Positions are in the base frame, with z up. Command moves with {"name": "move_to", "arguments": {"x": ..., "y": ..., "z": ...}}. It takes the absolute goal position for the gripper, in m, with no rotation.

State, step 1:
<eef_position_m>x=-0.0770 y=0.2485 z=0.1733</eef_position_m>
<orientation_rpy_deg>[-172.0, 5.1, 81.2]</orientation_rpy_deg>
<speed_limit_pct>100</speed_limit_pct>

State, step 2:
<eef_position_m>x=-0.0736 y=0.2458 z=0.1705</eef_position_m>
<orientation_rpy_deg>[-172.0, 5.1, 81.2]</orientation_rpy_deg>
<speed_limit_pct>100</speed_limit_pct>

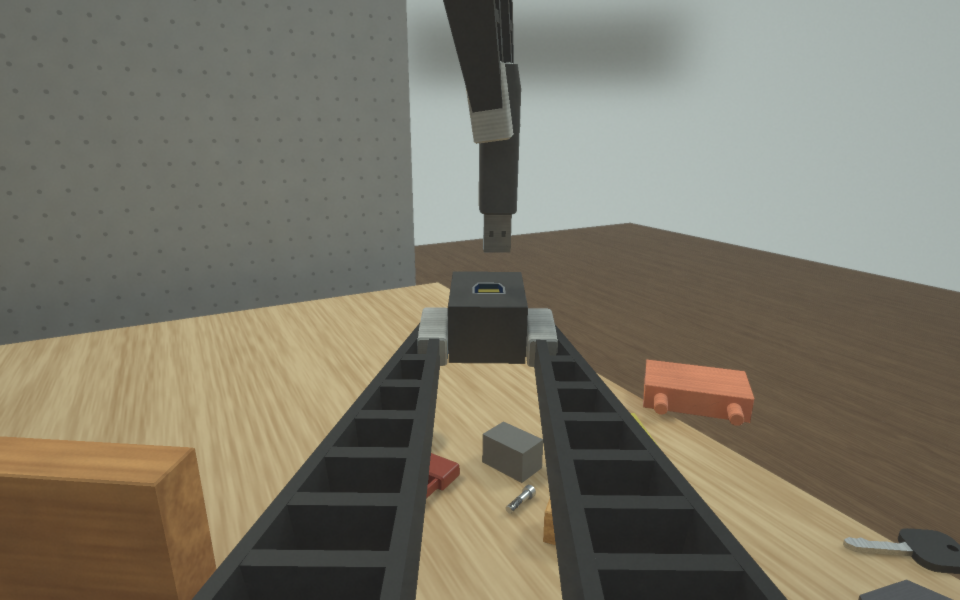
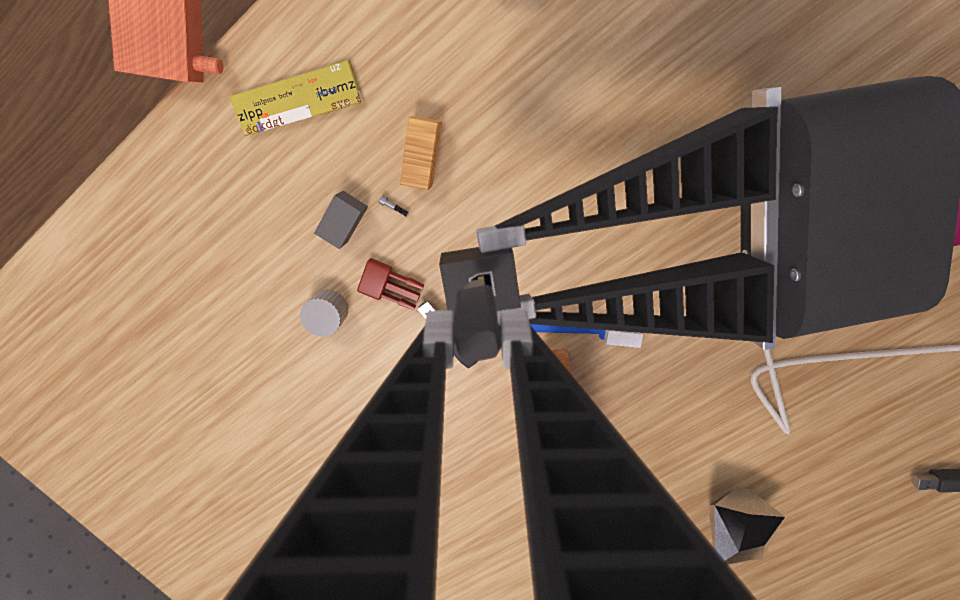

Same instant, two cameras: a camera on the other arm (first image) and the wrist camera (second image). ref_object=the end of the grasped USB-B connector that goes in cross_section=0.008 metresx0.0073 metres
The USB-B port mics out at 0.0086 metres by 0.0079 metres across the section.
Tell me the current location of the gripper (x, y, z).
x=-0.0736 y=0.2458 z=0.1705
